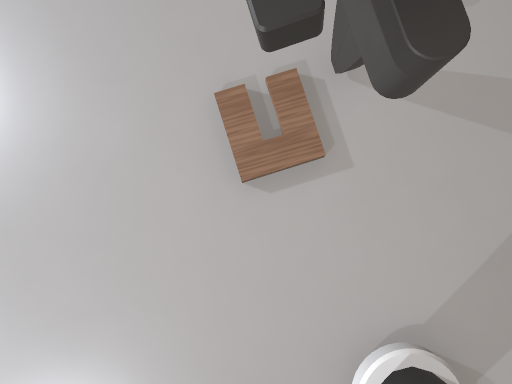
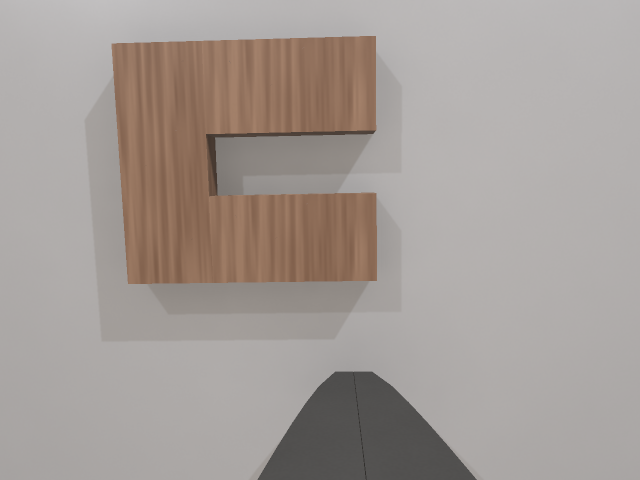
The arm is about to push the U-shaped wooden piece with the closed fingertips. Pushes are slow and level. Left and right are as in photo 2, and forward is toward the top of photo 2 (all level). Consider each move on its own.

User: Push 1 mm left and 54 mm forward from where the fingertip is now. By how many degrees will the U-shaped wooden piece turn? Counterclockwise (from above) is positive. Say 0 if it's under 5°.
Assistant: 14

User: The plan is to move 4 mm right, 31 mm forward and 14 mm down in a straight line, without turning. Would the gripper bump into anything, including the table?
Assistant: Yes.

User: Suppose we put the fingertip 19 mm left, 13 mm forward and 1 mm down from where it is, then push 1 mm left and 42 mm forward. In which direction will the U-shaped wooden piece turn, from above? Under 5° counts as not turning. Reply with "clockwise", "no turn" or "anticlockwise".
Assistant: anticlockwise

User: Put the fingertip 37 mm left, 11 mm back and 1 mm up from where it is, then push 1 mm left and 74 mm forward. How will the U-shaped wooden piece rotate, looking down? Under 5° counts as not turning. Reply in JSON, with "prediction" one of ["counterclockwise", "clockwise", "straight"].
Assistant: {"prediction": "straight"}

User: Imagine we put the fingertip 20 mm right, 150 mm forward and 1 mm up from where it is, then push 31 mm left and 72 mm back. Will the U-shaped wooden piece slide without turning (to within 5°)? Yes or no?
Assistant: No

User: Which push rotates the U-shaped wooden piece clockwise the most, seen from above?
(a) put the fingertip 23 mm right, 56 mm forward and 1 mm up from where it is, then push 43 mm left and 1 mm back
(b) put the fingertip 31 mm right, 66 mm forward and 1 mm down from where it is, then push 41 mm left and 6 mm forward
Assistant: (a)

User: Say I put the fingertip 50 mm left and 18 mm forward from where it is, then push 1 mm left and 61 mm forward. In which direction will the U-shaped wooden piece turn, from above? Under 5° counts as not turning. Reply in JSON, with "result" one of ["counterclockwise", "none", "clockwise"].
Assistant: {"result": "clockwise"}

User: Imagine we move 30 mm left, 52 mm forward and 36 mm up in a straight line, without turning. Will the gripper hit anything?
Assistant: No

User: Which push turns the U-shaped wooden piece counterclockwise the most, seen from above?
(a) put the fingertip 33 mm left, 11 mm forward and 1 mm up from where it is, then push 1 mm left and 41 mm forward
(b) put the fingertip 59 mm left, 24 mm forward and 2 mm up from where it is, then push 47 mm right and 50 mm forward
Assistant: (b)

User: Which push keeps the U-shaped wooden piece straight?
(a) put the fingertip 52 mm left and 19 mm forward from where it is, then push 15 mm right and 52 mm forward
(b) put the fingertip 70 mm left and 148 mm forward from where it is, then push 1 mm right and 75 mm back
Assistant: (a)

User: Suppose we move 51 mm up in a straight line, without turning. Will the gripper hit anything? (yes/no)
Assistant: no
